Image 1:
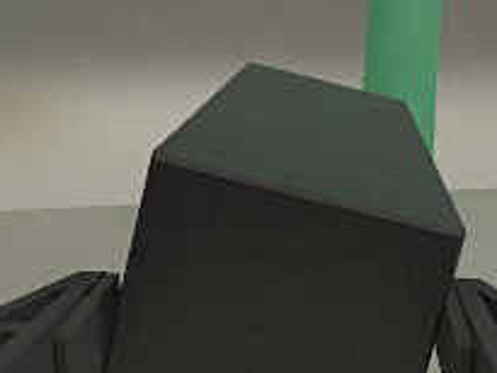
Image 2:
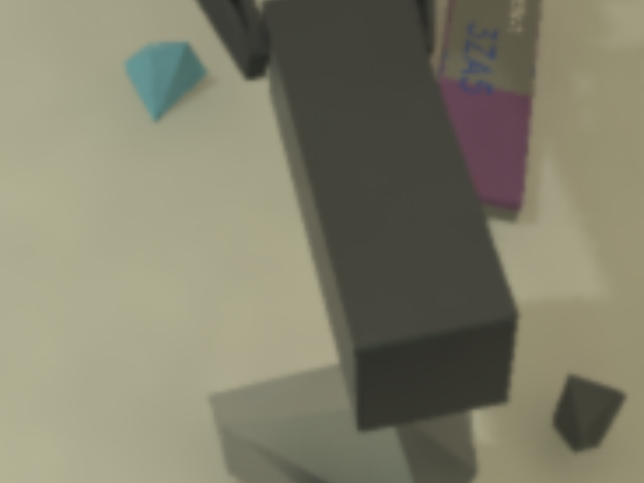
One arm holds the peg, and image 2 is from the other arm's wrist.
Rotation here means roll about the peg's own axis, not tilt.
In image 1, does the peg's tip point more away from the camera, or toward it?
Away

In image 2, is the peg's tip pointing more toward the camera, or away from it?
Toward

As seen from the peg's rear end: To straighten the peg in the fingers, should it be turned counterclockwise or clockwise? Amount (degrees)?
13.9° counterclockwise
